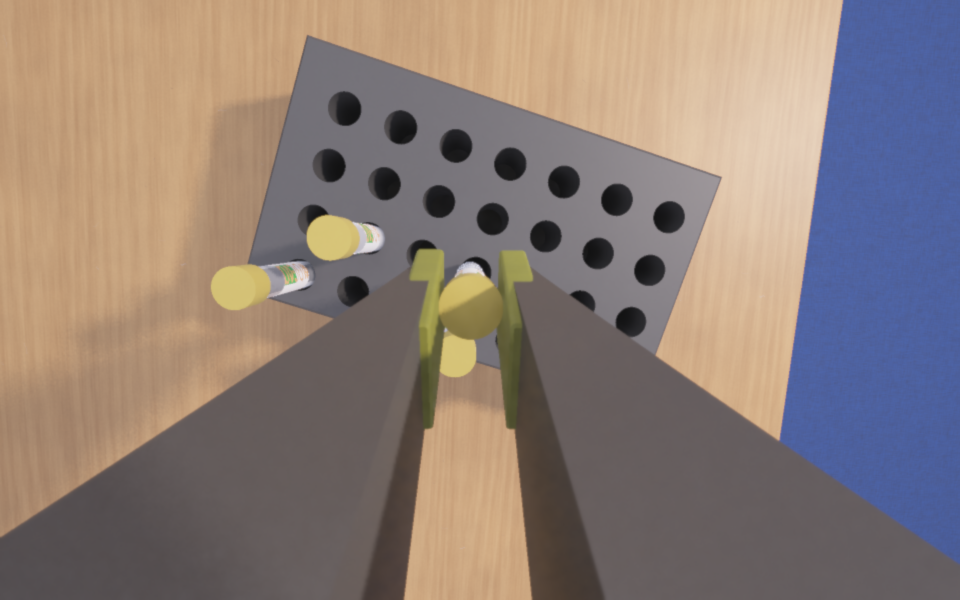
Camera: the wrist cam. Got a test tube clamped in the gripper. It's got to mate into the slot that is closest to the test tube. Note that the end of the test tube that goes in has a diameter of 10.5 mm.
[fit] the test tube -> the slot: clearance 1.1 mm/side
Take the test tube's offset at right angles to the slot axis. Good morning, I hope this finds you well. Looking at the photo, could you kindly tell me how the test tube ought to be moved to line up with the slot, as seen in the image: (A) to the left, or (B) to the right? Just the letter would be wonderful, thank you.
B
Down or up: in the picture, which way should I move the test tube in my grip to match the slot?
up
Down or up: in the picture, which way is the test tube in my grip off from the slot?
down
